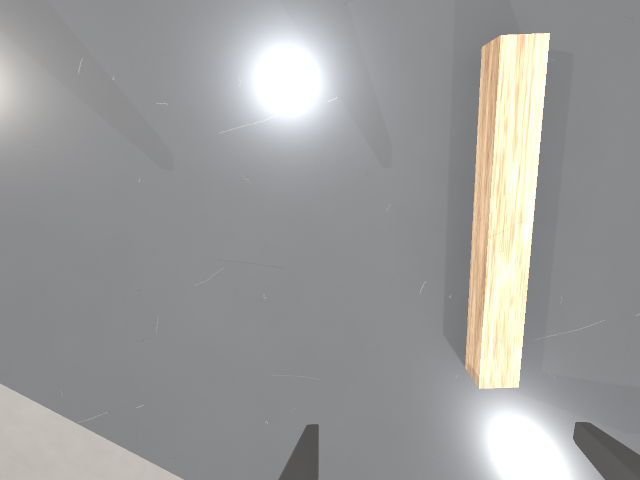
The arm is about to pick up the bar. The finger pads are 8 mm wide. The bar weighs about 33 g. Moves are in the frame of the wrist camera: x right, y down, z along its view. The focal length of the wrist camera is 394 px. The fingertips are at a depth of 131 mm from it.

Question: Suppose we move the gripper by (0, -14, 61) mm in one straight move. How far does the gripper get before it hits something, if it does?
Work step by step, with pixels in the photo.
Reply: Path of the gripper's tip: (446, 431) to (406, 341)
Height above the table: 73 mm to 10 mm
After 55 mm, a finger hits the bar at (507, 342).
Answer: About 55 mm
